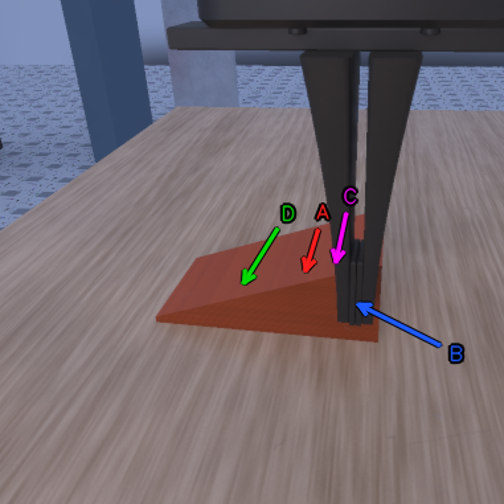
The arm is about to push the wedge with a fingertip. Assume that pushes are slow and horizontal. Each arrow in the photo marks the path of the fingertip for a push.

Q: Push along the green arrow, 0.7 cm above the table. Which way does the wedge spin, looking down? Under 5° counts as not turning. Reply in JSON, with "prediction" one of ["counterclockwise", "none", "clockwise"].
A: {"prediction": "counterclockwise"}
